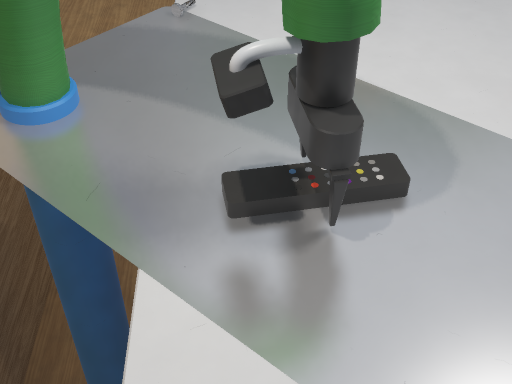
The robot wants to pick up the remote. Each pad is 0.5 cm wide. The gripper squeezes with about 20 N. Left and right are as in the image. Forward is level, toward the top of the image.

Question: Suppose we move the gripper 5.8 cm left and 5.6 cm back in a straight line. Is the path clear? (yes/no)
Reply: no
